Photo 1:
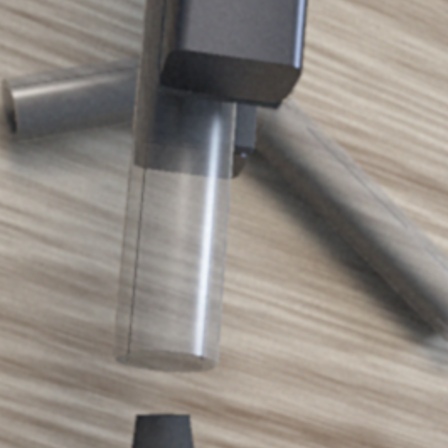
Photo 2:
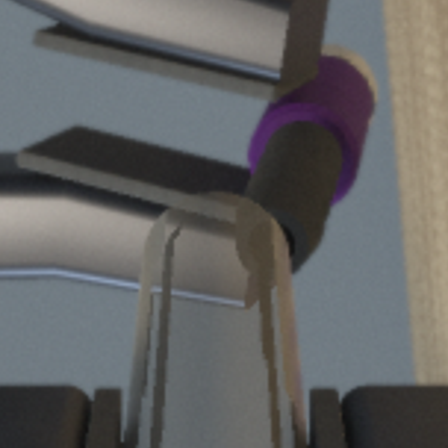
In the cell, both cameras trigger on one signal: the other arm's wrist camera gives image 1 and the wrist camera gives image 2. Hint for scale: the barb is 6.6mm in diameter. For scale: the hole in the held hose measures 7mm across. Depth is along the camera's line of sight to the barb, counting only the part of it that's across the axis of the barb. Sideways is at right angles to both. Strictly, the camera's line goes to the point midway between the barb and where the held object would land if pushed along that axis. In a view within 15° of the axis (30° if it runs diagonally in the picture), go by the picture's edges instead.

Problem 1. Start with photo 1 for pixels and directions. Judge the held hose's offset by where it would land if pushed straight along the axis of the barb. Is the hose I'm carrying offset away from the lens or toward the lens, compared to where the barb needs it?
It's offset toward the lens.

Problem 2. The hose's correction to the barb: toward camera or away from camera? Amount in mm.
Away from camera, 3.2 mm.

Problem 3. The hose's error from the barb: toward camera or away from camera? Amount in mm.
Toward camera, 3.2 mm.

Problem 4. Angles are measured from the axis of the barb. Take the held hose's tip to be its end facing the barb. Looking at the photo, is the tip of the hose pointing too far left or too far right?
It's pointing too far left.

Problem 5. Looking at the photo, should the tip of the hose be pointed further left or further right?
It should be pointed further right.

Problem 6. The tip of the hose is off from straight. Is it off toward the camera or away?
toward

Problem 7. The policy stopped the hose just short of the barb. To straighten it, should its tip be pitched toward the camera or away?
Its tip should be pitched away from the camera.
